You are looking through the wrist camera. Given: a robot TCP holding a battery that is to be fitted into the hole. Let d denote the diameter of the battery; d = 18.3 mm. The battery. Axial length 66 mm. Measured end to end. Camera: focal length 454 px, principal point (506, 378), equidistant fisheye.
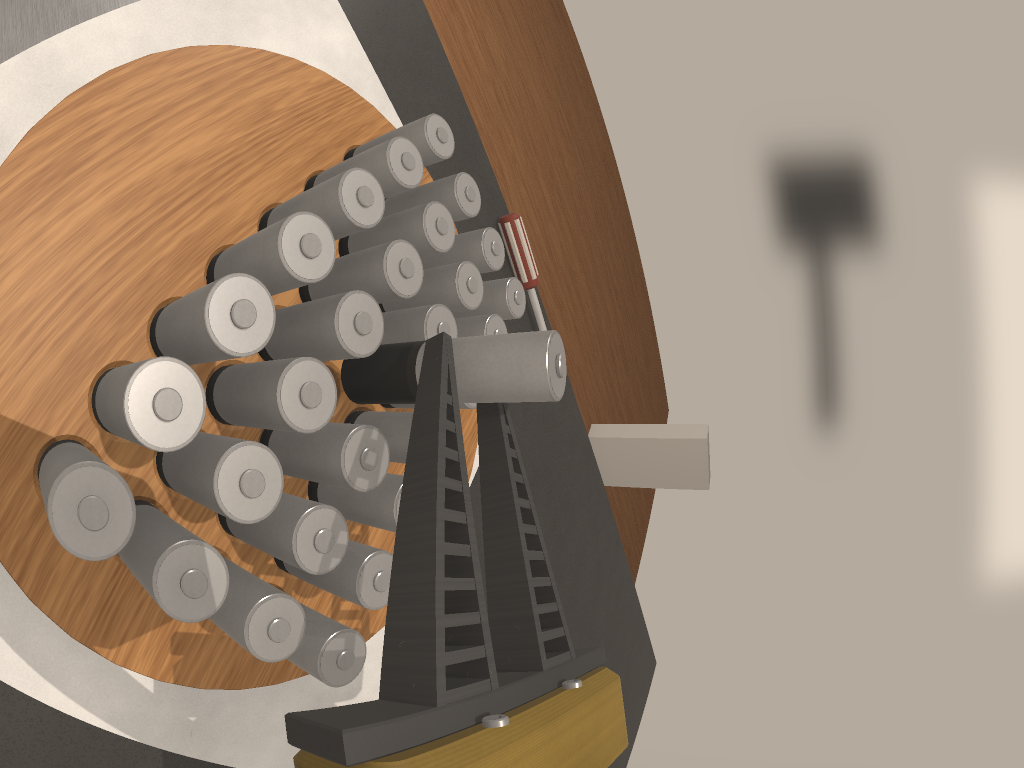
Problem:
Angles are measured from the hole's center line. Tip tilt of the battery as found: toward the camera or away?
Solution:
As found, the tip is tilted 7° toward the camera.
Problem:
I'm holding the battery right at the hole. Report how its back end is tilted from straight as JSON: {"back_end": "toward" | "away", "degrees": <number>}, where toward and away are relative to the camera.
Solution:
{"back_end": "away", "degrees": 7}
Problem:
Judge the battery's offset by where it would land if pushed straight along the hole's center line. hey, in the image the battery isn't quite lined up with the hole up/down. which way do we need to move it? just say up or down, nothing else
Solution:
down
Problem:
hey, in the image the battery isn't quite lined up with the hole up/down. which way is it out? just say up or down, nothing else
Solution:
up
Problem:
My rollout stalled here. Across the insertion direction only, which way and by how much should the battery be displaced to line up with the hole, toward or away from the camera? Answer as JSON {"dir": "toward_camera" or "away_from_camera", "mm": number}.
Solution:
{"dir": "away_from_camera", "mm": 2.1}
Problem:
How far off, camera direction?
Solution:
2.1 mm too close to the camera.
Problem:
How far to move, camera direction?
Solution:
2.1 mm away from the camera.
